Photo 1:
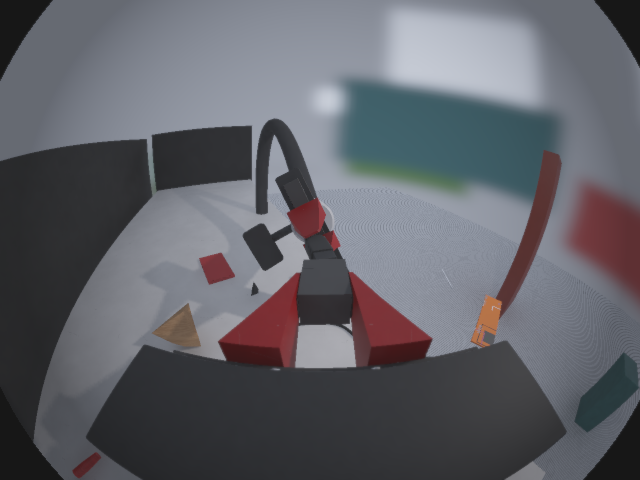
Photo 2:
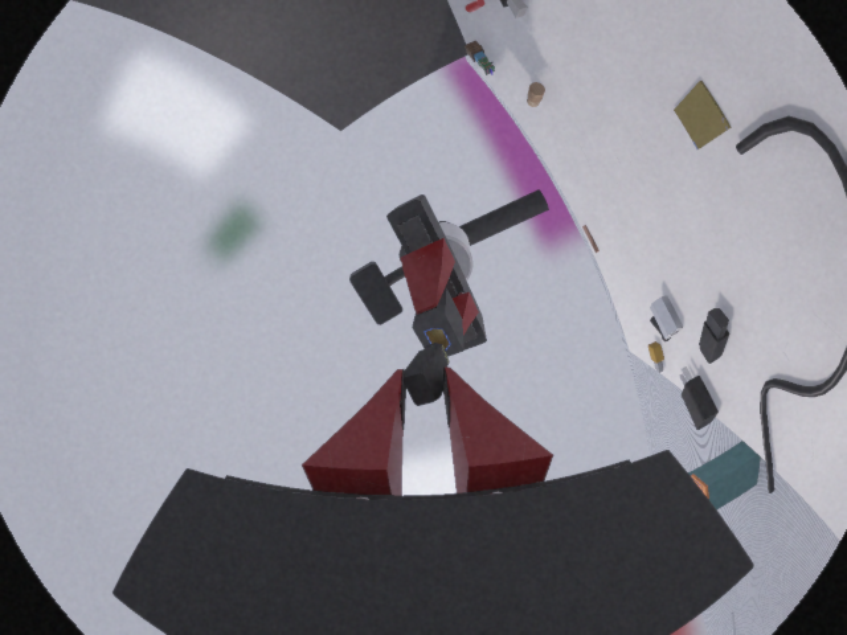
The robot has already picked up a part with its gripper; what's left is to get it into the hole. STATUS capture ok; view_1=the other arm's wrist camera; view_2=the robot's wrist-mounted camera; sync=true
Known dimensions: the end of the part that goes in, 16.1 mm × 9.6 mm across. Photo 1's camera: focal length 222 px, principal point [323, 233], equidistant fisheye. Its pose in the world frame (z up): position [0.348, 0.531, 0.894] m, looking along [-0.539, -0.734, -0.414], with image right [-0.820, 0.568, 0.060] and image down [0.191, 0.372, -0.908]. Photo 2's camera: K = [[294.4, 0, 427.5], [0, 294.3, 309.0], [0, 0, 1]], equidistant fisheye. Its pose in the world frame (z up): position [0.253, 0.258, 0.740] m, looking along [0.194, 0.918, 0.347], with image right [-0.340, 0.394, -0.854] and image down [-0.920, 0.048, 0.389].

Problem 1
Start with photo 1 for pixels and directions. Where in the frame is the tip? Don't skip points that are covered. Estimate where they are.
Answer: [326, 263]
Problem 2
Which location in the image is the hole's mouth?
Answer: [324, 273]
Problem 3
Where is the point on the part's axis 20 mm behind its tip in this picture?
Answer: [319, 251]
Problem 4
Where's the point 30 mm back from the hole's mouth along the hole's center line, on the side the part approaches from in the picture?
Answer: [324, 254]
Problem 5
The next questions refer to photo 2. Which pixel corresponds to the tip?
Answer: [438, 355]
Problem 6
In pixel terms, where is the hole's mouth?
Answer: [438, 339]
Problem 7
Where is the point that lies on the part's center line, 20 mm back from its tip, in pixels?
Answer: [430, 370]
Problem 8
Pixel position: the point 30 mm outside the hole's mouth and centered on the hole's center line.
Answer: [435, 370]
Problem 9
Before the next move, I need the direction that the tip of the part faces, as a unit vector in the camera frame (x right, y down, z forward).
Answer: [0.25, -0.24, 0.94]
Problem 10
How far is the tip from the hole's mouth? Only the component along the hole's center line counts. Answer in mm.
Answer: 14.1 mm
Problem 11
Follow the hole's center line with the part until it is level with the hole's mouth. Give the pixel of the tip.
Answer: [439, 341]
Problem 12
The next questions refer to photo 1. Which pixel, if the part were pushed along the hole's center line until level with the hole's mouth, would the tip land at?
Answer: [326, 273]
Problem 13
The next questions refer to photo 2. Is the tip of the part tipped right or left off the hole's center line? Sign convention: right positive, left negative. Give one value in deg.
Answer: 10.6
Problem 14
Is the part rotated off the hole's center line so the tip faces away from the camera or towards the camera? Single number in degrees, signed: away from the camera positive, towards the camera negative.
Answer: 12.6
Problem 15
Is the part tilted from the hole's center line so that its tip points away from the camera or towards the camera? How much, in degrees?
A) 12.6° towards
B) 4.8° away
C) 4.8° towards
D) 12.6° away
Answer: D
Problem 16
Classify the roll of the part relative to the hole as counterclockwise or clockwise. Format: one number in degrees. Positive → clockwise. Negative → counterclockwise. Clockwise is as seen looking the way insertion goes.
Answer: 0.2
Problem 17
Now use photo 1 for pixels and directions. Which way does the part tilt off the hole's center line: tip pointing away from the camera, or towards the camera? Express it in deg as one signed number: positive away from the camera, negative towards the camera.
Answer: 3.7
